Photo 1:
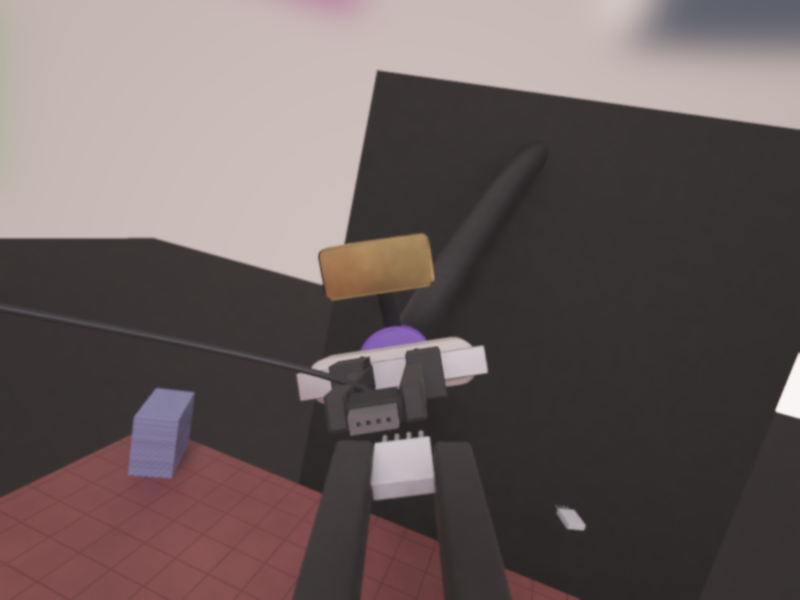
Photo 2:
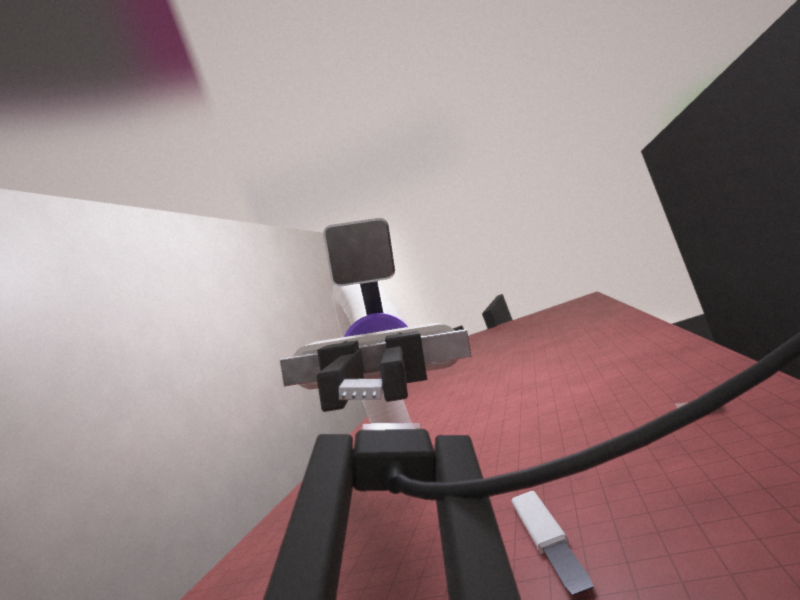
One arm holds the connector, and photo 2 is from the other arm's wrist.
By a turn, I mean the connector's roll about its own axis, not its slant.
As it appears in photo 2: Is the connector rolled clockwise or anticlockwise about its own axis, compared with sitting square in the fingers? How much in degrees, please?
clockwise, 8°
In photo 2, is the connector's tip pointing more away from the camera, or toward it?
toward
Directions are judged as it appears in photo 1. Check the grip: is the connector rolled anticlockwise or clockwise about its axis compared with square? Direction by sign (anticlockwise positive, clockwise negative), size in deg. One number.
8
